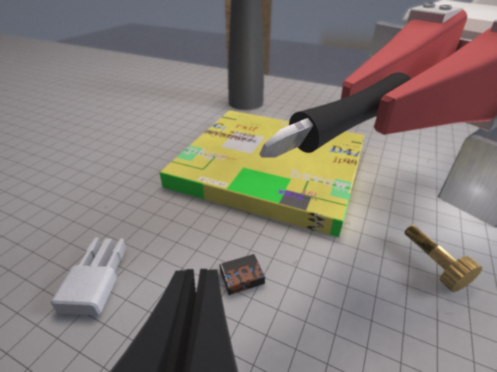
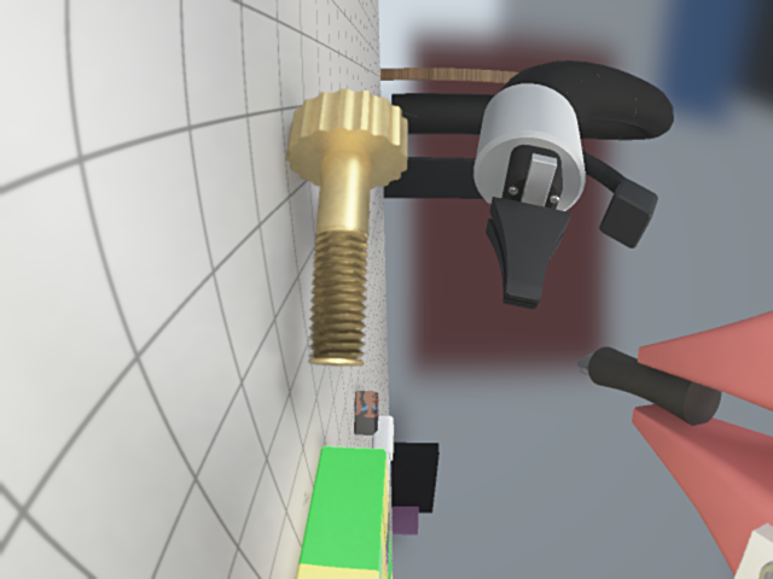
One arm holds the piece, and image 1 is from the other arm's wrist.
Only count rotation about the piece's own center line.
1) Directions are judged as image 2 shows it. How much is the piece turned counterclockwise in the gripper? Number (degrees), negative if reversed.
27
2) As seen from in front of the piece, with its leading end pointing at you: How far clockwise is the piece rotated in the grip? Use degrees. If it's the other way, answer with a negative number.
27
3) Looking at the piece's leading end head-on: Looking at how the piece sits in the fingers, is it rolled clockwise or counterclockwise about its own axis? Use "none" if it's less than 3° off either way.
clockwise
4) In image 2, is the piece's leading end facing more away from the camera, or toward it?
away
